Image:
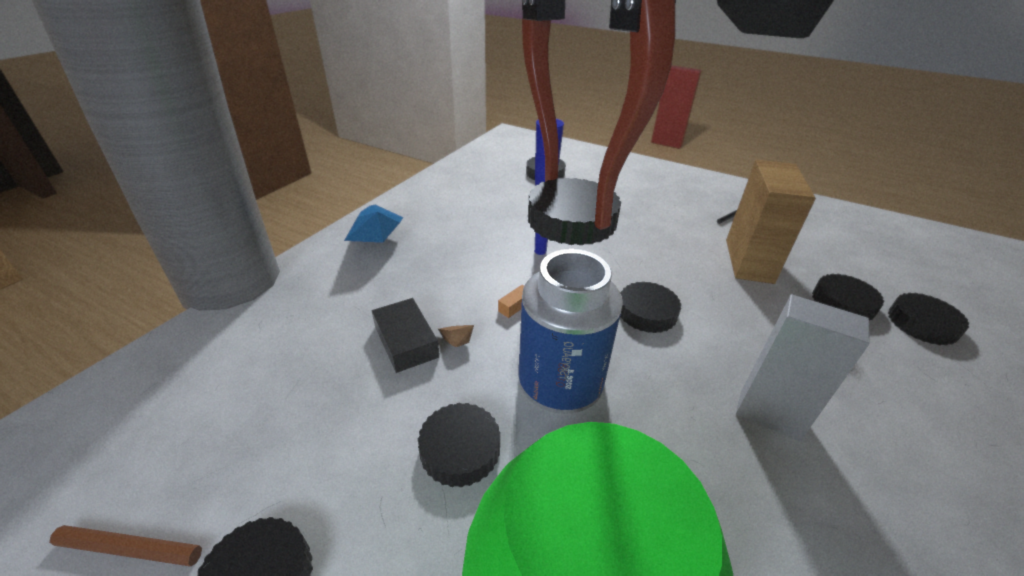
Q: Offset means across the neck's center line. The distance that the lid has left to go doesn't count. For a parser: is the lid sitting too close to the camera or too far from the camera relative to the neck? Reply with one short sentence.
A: It is too far from the camera.
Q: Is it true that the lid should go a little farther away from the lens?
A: No
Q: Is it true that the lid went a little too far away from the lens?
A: Yes
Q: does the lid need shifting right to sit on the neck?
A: yes
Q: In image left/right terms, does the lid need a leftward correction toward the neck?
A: No
